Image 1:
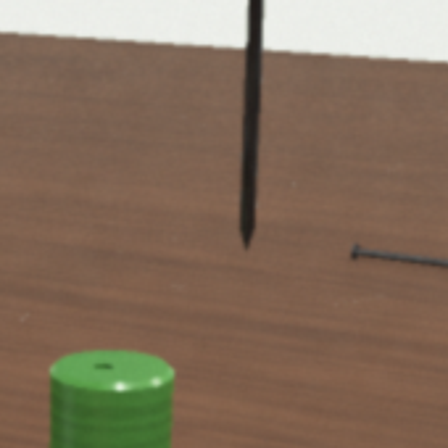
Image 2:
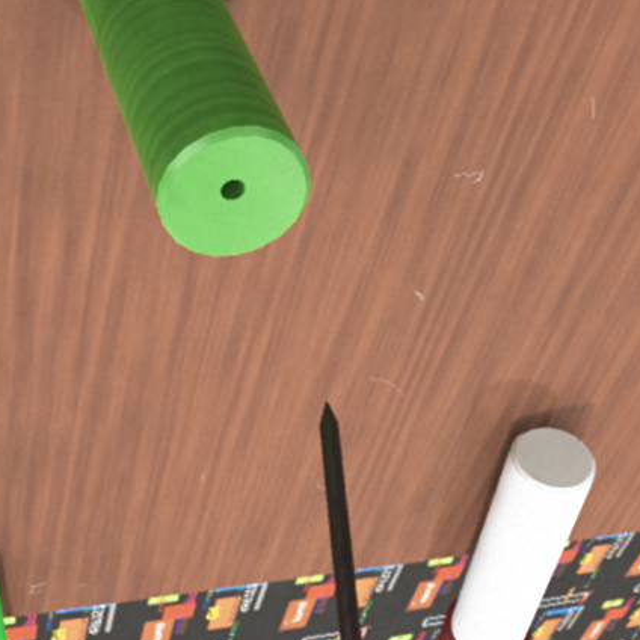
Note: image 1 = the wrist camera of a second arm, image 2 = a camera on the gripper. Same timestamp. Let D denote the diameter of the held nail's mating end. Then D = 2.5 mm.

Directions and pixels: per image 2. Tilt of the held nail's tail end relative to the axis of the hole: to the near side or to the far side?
Near side
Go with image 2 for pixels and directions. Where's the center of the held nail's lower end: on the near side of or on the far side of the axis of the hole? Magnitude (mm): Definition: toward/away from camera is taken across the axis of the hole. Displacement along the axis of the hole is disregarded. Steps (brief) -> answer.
Image 2: leading end at (326, 402), hole at (232, 189)
Image 1: leading end at (246, 249), hole at (103, 366)
Let g be the gap along the axis, d the offset away from image 2's camera, and s the offset to the right in image 2
s ≈ 0.0 mm
In image 2 it looks 29.0 mm out along the axis: 0.65 g + 0.76 d = 29.0
In image 1 it looks 18.6 mm out along the axis: 0.96 g + 0.03 d + 0.29 s = 18.6
Solving: g = 18.7 mm, d = 22.2 mm
=> 22.2 mm to the far side
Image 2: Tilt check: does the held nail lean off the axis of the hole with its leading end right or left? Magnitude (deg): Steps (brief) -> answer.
Leading end at (326, 402)
30 mm back along its center line: (347, 604)
If it were straight, that would be at (410, 592)
The difference has a component of 62.5 px left
At about 8.85 px/mm, that's 62.5 / 8.85 = 7.1 mm
Its tail end leans asin(7.1 / 30) = 14° that way, so its leading end points right
=> 14° right
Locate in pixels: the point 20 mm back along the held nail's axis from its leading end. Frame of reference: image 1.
(251, 127)
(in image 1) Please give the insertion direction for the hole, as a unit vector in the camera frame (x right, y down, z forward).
[-0.01, 0.92, 0.39]
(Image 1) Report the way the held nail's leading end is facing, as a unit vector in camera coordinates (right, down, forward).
[0.03, 0.80, 0.60]
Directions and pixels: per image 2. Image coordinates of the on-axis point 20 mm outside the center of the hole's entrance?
(281, 299)
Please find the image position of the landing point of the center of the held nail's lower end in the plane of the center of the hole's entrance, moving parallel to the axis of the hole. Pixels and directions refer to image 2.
(283, 303)
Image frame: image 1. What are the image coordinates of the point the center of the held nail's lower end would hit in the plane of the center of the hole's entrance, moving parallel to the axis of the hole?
(239, 365)
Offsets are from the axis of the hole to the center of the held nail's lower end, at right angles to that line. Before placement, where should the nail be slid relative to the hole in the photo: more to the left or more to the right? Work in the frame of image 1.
It should be slid more to the left.
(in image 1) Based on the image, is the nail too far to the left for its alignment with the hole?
No
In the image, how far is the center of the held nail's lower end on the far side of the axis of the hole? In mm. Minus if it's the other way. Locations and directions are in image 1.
3.0
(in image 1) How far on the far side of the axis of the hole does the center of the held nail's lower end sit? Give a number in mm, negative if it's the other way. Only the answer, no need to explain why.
3.0
